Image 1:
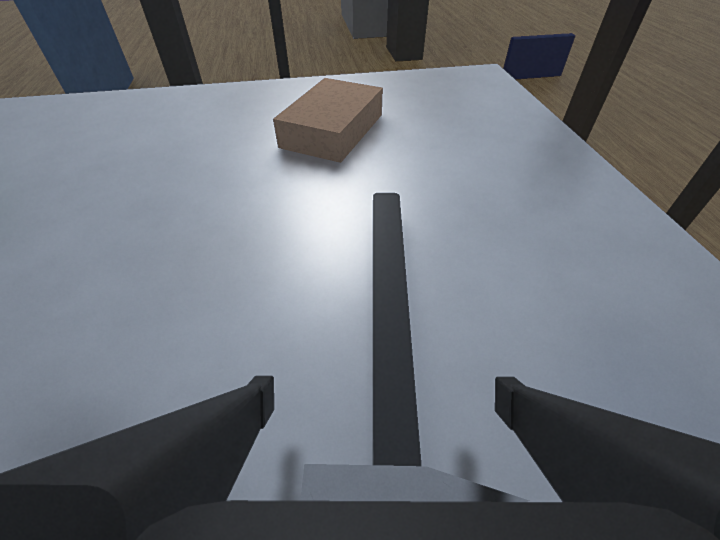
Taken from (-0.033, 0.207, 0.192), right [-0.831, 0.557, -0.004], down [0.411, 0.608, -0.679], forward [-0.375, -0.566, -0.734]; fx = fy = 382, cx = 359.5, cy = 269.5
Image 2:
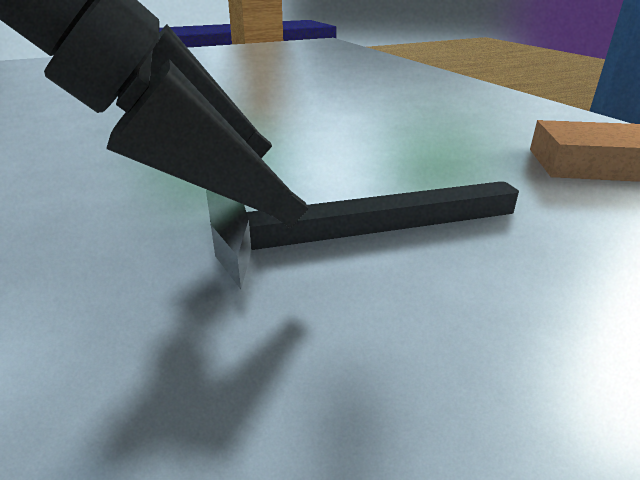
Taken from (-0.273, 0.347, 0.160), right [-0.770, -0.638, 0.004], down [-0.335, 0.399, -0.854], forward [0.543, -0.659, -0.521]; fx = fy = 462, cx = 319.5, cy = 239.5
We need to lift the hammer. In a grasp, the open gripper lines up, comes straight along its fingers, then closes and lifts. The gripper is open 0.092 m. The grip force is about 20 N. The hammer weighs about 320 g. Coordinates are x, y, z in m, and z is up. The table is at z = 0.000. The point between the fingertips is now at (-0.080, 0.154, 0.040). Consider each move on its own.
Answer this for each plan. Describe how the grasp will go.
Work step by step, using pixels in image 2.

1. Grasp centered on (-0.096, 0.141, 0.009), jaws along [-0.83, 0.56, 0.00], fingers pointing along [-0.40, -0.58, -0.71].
Open fingertips: (294, 192) and (331, 257)
Their height above the table: 0.009 m
Way in: clear.
The fingers overlap it by 0.017 m from their tips.
Width at the pads: 0.020 m
Once gripped, the pads press on it head-on.
Weight: about 320 g
Center of mass: (250, 225)
The pads can hold that.
Answer: It's held firmly, and lifts cleanly.

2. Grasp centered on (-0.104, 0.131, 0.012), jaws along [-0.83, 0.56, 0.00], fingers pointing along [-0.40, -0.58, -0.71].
Open fingertips: (312, 187) and (353, 251)
Their height above the table: 0.012 m
Way in: clear.
The fingers overlap it by 0.013 m from their tips.
Width at the pads: 0.020 m
Once gripped, the pads press on it head-on.
Weight: about 320 g
Center of mass: (250, 225)
The pads can hold that.
Answer: It's held firmly, and lifts cleanly.

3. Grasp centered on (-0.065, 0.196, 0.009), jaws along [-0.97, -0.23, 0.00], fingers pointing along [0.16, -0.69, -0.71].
Open fingertips: (161, 223) and (280, 257)
Their height above the table: 0.009 m
Way in: clear.
The fingers overlap it by 0.026 m from their tips.
Width at the pads: 0.029 m
Once gripped, the pads press on it about 10° from head-on.
Weight: about 320 g
Center of mass: (250, 225)
The pads can hold that.
Answer: It's held firmly, and lifts cleanly.

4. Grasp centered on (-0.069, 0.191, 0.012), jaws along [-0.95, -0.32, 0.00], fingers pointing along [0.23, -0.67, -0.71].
Open fingertips: (166, 220) and (294, 247)
Their height above the table: 0.012 m
Way in: clear.
The fingers overlap it by 0.021 m from their tips.
Width at the pads: 0.034 m
Once gripped, the pads press on it about 10° from head-on.
Weight: about 320 g
Center of mass: (250, 225)
The pads can hold that.
Answer: It's held firmly, and lifts cleanly.

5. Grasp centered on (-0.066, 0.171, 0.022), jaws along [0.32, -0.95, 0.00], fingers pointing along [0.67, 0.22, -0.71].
Open fingertips: (206, 241) and (276, 180)
Their height above the table: 0.022 m
Way in: clear.
The fingers overlap it by 0.008 m from their tips.
They meet a corner or a slope.
That's too steep for friction to hold.
Answer: It slips out of the fingers as they lift.

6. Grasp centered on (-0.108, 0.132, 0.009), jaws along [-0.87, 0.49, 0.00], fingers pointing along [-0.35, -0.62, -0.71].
Open fingertips: (310, 194) and (363, 257)
Their height above the table: 0.009 m
Way in: clear.
The fingers overlap it by 0.018 m from their tips.
Width at the pads: 0.023 m
Once gripped, the pads press on it head-on.
Weight: about 320 g
Center of mass: (250, 225)
The pads can hold that.
Answer: It's held firmly, and lifts cleanly.
